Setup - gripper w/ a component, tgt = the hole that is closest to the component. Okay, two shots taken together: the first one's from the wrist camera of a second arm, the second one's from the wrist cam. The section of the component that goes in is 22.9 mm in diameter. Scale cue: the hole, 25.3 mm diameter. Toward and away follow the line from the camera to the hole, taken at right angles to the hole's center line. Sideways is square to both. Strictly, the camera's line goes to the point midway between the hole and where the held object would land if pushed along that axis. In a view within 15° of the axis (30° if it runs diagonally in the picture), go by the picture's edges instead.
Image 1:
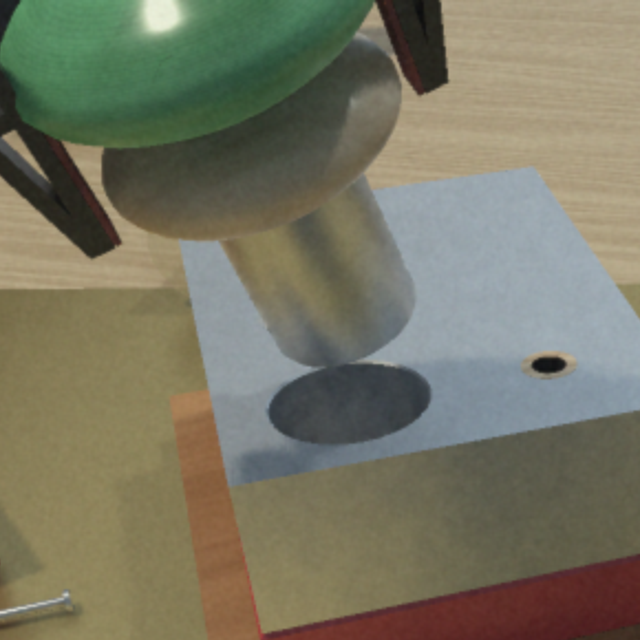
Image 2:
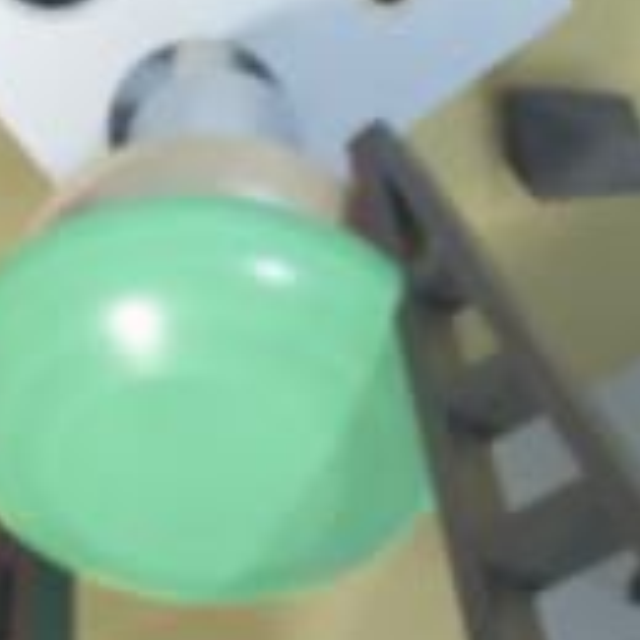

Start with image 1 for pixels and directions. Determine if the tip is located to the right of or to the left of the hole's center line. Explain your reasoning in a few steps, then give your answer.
Tip at [348, 318], hole at [349, 400]
Gap along the axis ≈ 13.5 mm
Pushed straight in, it lands at [360, 395]
Its miss has a component of 12.0 px to the right
Scale that way ≈ 6.41 px/mm
Offset = 12.0 / 6.41 = 1.9 mm
Answer: right
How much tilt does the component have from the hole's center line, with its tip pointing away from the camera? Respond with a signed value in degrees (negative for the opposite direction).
8
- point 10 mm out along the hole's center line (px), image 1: [339, 344]
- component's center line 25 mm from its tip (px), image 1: [279, 183]
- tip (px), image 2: [216, 142]
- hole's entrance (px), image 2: [198, 128]
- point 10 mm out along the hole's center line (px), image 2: [205, 148]
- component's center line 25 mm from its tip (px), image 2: [209, 254]
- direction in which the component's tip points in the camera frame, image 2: [0.11, -0.55, 0.83]
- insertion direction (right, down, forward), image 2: [-0.04, -0.32, 0.95]
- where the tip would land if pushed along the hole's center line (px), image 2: [205, 115]
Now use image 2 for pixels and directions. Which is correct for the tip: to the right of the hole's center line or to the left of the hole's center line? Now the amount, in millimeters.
1.6 mm right
